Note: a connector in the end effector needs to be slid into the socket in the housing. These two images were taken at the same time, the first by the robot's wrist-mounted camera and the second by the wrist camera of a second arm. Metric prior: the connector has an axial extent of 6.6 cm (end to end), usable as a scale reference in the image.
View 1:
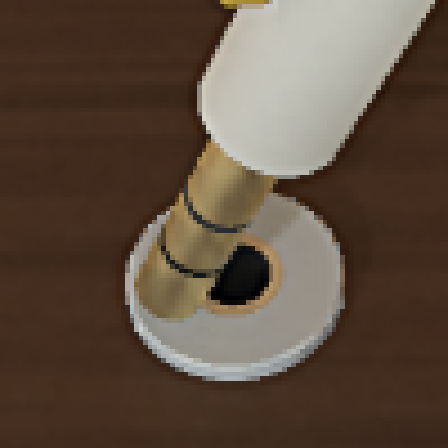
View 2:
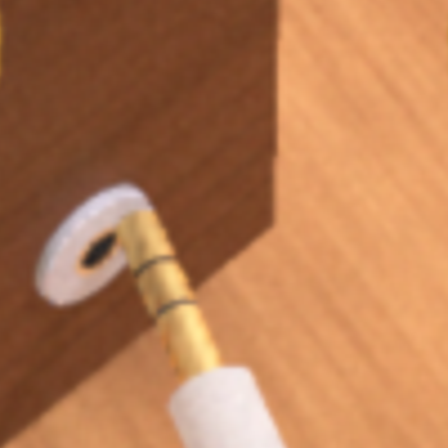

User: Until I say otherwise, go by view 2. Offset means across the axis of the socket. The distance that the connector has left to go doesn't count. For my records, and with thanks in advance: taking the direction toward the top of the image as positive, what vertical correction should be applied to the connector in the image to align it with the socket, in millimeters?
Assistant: -6.6 mm
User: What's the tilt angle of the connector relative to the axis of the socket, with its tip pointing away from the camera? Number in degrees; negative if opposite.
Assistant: 9
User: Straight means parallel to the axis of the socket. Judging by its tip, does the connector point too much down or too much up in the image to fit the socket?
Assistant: up
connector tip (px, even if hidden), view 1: (166, 294)
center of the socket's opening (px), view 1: (234, 274)
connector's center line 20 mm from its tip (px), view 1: (232, 178)
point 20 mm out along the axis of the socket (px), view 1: (218, 141)
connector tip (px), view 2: (133, 219)
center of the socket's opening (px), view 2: (98, 250)
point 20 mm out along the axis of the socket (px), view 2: (193, 340)
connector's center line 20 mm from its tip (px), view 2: (183, 332)
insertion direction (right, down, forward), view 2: [-0.68, -0.65, 0.34]
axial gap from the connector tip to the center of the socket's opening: 1.0 mm
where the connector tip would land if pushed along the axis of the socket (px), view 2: (129, 215)
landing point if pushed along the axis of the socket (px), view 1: (167, 300)
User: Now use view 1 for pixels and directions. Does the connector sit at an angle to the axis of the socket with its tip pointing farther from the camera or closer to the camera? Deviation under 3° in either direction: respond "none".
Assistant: farther
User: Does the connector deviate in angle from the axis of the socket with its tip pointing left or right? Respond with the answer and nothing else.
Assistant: left
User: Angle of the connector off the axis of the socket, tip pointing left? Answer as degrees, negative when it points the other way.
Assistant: 21
